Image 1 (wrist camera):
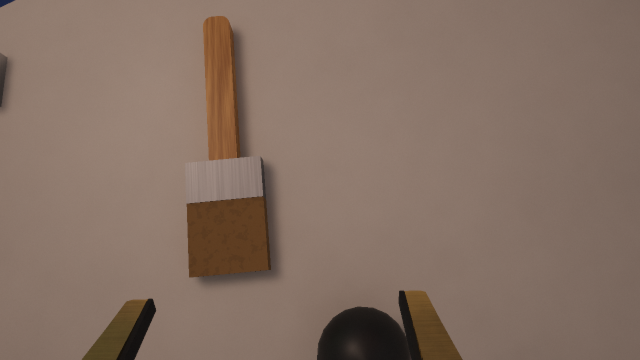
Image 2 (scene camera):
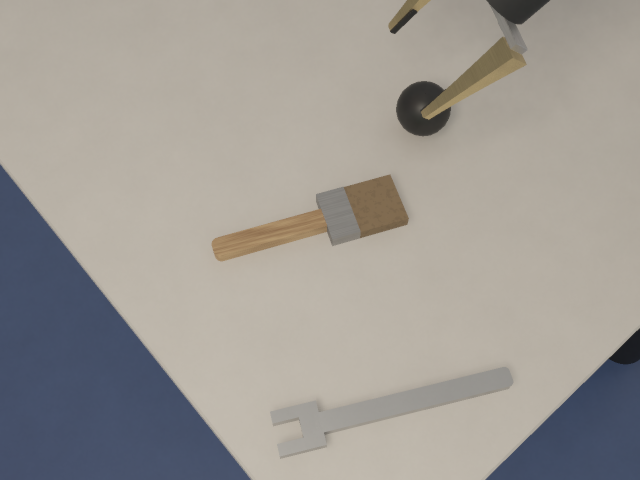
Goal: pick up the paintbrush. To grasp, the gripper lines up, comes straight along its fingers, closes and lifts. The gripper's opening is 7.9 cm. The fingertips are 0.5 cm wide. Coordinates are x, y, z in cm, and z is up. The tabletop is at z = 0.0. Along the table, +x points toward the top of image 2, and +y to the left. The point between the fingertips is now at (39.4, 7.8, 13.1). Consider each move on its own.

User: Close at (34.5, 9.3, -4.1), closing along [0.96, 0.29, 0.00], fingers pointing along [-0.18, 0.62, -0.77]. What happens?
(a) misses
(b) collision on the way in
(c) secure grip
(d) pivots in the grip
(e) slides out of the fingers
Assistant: b

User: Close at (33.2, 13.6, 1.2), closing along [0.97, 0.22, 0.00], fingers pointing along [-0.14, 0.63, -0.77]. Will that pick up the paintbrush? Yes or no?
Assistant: Yes

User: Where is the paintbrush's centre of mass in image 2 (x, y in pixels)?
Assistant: (326, 219)
